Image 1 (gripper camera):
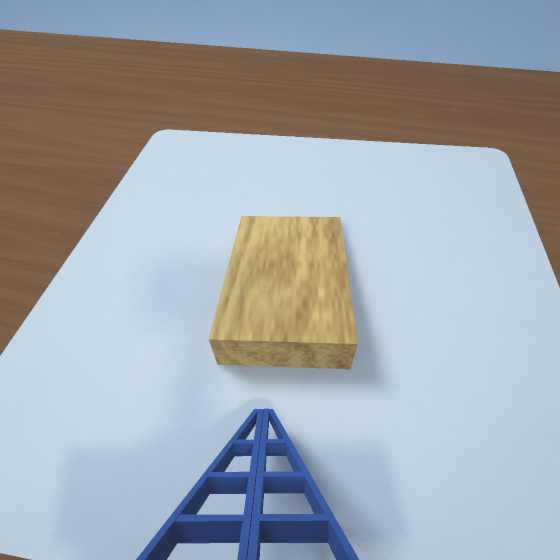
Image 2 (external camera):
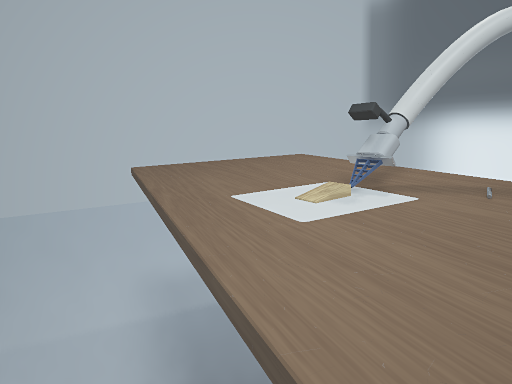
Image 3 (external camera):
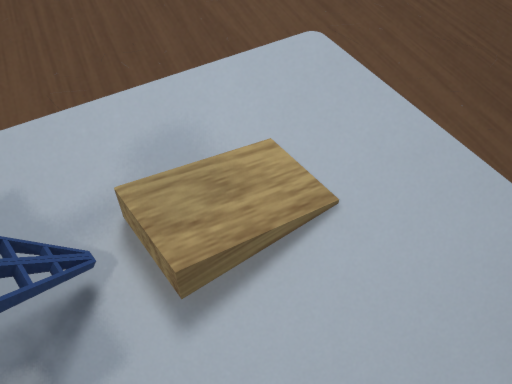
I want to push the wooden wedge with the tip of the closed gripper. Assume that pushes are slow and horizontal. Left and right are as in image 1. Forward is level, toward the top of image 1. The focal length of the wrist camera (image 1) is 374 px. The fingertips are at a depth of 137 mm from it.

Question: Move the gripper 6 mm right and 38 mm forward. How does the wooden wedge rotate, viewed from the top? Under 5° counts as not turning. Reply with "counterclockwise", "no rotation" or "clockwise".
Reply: no rotation

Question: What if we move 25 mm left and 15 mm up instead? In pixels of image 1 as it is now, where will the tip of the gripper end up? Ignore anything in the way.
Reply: [186, 398]
